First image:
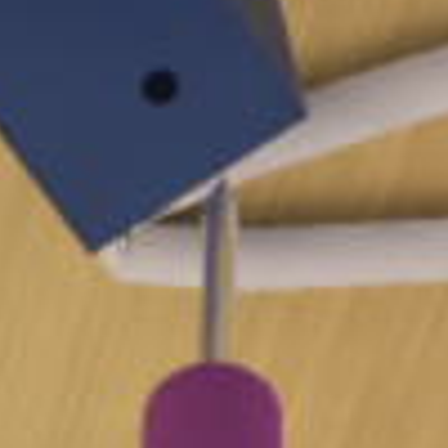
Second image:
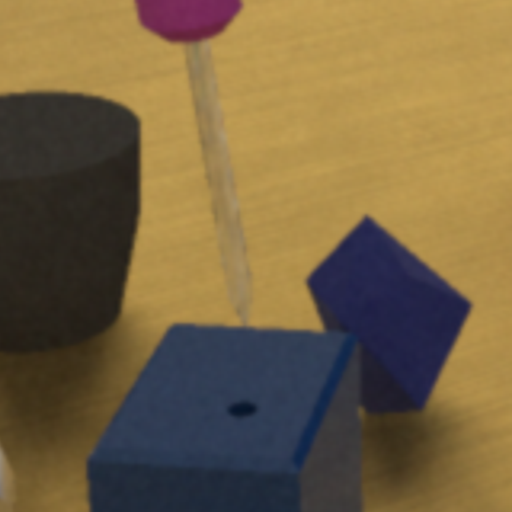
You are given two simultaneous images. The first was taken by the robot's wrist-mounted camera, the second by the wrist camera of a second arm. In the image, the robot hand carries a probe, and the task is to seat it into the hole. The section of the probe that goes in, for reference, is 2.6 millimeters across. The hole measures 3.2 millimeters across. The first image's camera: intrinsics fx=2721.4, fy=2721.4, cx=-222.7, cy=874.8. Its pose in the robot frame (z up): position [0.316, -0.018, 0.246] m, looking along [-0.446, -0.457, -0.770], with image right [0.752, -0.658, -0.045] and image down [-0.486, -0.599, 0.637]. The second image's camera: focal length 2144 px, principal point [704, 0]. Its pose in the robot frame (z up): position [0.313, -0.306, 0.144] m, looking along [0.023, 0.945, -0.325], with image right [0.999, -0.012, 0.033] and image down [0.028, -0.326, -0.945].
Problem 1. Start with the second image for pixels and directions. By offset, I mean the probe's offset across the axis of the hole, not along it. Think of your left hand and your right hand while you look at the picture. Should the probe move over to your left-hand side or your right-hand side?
It should move over to the left-hand side.
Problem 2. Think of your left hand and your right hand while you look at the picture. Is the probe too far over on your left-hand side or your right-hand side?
It's too far over on the right-hand side.
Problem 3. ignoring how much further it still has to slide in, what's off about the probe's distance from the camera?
it's too close
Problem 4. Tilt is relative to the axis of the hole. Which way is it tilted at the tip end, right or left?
right
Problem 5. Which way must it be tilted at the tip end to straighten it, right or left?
left
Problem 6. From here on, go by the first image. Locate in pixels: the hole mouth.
[160, 86]
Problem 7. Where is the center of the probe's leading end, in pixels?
[222, 178]
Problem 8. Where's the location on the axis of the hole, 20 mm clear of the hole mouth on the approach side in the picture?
[176, 192]
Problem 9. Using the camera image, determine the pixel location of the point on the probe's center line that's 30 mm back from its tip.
[213, 387]
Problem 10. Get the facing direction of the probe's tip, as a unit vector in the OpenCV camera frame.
[0.14, -0.69, 0.71]
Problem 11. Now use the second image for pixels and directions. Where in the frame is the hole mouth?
[242, 409]
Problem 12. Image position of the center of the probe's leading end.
[247, 327]
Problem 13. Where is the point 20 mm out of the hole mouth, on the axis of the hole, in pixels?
[235, 238]
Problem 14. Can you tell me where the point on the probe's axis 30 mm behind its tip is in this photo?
[198, 53]
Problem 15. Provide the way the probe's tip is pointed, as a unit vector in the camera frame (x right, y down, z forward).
[0.09, 0.94, 0.32]
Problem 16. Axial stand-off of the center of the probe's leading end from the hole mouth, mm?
12.3 mm
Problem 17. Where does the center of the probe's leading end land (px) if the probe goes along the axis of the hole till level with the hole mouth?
[251, 432]
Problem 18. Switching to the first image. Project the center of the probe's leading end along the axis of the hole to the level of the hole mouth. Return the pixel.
[211, 114]
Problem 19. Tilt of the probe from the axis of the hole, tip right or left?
Right
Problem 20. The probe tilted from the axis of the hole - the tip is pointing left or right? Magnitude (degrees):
Right, 6 deg
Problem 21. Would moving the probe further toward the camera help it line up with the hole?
Yes
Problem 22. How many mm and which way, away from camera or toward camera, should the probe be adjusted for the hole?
3.4 mm toward the camera.
